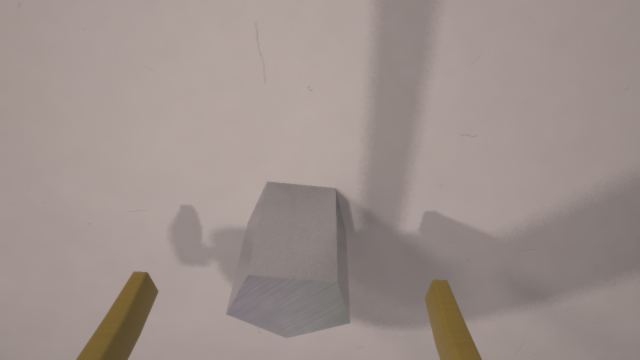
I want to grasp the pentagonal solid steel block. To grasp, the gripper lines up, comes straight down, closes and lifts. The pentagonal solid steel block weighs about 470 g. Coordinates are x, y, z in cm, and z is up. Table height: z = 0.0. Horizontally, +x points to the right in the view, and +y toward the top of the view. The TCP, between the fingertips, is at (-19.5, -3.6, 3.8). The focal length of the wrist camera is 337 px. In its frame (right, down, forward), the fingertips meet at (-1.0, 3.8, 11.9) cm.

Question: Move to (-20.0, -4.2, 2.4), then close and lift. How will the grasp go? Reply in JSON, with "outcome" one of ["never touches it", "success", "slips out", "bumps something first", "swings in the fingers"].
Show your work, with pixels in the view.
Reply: Open fingertips: (160, 257) and (404, 264)
Their height above the table: 2.4 cm
Way in: clear.
The fingers overlap it by 2.0 cm from their tips.
Width at the pads: 4.4 cm
Once gripped, the pads press on it about 5° from head-on.
Weight: about 470 g
Center of mass: (294, 257), 0.1 cm horizontally from the middle of where it's gripped
The pads can hold that.
Answer: {"outcome": "success"}
